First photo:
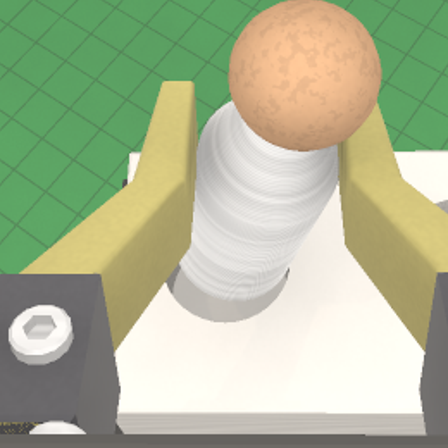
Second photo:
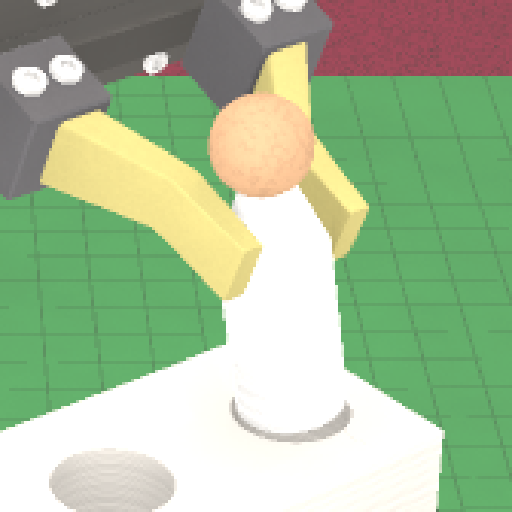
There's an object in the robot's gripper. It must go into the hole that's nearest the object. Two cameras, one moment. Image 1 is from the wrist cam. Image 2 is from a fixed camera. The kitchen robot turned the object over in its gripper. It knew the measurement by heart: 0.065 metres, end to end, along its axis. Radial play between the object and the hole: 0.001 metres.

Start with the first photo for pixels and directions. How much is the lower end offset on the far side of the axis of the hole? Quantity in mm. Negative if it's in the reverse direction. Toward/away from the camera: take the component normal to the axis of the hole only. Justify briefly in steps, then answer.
The first photo: lower end at (233, 243), hole at (226, 259)
The second photo: lower end at (291, 400), hole at (290, 410)
Let g be the gap along the axis, d the offset away from the first photo's camera, and s the offset to the right in the first photo
s ≈ 1.5 mm
In the first photo it looks 2.4 mm out along the axis: 0.35 g + 0.94 d - 0.01 s = 2.4
In the second photo it looks 1.8 mm out along the axis: 0.85 g - 0.34 d - 0.4 s = 1.8
Solving: g = 3.4 mm, d = 1.3 mm
=> 1.3

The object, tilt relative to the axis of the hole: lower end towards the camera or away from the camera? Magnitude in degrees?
Away, 2 degrees

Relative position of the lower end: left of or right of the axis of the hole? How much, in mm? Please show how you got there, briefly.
Lower end at (233, 243), hole at (226, 259)
Gap along the axis ≈ 3.3 mm
Pushed straight in, it lands at (234, 250)
Its miss has a component of 8.7 px right
Scale that way ≈ 5.79 px/mm
Offset = 8.7 / 5.79 = 1.5 mm
=> Right, 1.5 mm

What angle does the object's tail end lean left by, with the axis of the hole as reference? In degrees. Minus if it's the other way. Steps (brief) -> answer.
Lower end at (233, 243)
50 mm back along its center line: (293, 99)
If it were straight, that would be at (218, 94)
The difference has a component of 74.0 px right
At about 8.06 px/mm, that's 74.0 / 8.06 = 9.2 mm
Its tail end leans asin(9.2 / 50) = 11° that way, so its lower end points left
=> -11
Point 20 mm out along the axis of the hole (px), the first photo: (220, 213)
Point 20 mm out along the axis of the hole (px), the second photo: (296, 315)
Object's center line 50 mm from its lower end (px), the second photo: (265, 174)
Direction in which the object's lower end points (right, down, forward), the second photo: [0.12, 0.80, 0.58]
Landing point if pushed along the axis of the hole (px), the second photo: (290, 416)
